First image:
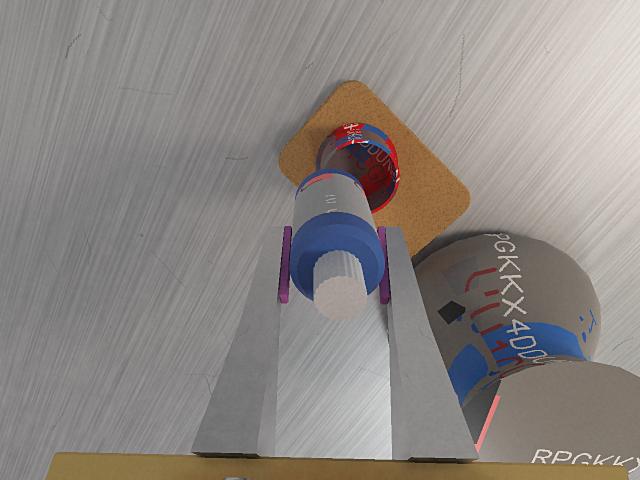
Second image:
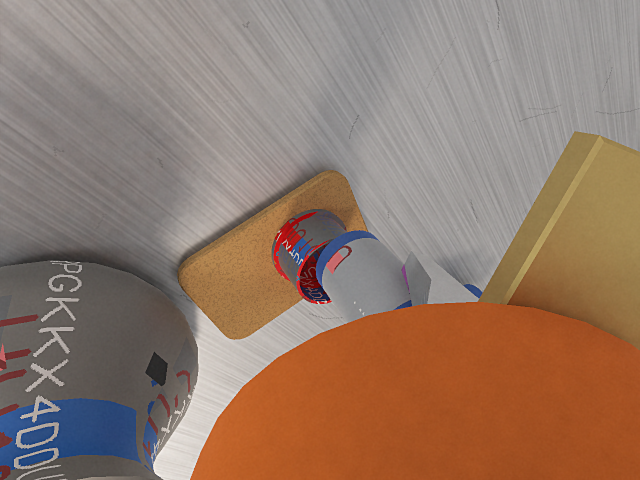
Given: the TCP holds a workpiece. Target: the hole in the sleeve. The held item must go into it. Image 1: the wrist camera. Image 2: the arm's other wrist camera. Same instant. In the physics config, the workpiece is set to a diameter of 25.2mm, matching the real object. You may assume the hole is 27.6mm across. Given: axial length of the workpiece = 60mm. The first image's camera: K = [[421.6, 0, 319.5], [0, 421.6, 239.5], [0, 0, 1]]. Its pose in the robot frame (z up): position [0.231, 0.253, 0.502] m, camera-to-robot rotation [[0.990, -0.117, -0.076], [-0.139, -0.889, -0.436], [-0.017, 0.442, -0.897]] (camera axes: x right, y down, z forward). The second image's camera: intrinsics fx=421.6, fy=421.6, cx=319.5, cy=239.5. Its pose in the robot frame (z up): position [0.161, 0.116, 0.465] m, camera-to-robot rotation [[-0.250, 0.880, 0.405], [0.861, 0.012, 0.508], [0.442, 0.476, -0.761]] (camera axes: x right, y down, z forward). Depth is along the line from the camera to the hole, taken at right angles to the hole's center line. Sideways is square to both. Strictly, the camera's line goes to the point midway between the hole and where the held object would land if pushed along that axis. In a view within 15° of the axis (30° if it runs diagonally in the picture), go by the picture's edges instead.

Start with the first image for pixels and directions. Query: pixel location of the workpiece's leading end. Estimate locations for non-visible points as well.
(330, 200)

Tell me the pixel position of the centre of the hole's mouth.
(359, 179)

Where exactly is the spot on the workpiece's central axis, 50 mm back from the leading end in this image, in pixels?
(338, 275)

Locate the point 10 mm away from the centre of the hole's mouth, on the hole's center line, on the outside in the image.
(361, 188)

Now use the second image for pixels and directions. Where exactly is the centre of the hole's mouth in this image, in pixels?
(332, 271)

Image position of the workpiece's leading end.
(346, 259)

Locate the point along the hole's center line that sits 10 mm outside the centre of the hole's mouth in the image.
(345, 286)

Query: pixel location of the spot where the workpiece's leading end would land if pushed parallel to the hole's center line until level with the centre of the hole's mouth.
(333, 245)

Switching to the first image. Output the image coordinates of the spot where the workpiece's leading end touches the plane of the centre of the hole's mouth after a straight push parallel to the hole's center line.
(329, 191)

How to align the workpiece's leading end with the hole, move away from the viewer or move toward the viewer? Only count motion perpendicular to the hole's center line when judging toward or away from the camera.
Toward

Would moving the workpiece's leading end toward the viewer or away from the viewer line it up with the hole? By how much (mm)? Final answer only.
Toward, 3.3 mm

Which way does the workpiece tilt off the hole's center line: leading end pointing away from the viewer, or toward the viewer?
Toward

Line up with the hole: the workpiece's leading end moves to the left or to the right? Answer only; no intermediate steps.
Right

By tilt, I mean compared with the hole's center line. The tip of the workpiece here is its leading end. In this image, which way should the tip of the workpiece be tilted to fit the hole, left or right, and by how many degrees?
Right, 2 degrees
